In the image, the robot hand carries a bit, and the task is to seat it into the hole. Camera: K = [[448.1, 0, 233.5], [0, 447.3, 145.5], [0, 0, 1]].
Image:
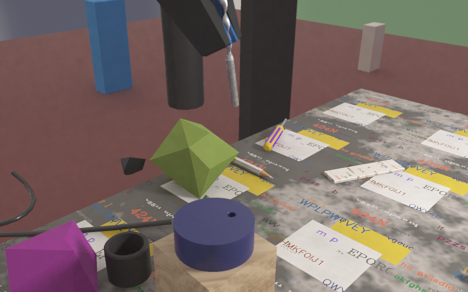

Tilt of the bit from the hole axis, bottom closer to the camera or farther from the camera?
Farther
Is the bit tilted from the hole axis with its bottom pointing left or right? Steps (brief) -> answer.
Bottom at (235, 105)
50 mm back along its center line: (225, 23)
If it were straight, that would be at (236, 13)
The difference has a component of 10.7 px left
At about 2.0 px/mm, that's 10.7 / 2.0 = 5.4 mm
Its back end leans asin(5.4 / 50) = 6° that way, so its bottom points right
=> Right
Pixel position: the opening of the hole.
(231, 214)
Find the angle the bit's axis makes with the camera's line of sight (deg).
53°
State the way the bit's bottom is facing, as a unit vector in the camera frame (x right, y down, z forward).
[0.10, 0.74, 0.67]
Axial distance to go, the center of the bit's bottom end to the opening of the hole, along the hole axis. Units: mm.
73.5 mm
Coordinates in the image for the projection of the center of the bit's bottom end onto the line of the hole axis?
(232, 105)
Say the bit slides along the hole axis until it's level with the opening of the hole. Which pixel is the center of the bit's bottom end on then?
(233, 214)
